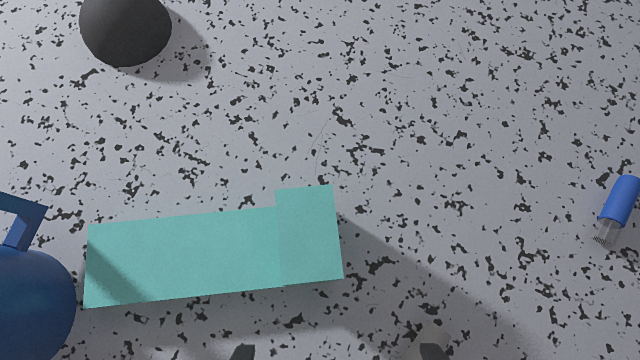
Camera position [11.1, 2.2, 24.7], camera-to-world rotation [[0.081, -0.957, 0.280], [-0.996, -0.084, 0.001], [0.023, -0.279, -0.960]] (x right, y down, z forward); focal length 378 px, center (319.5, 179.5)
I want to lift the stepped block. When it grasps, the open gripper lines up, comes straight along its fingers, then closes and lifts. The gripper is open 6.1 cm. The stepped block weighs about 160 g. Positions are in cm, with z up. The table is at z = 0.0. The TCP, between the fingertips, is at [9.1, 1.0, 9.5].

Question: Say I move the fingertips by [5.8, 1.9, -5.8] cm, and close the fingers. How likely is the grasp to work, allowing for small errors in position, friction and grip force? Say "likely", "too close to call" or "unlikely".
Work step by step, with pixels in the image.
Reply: Open fingertips: [250, 217] and [358, 217]
Their height above the table: 3.7 cm
Way in: clear.
The fingers overlap it by 2.3 cm from their tips.
Width at the pads: 3.1 cm
Once gripped, the pads press on it about 5° from head-on.
Weight: about 160 g
Center of mass: [242, 249]
The pads can hold that.
Answer: likely

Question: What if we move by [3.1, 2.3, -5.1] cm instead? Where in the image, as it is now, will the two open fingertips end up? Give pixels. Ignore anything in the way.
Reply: [232, 265] and [349, 265]
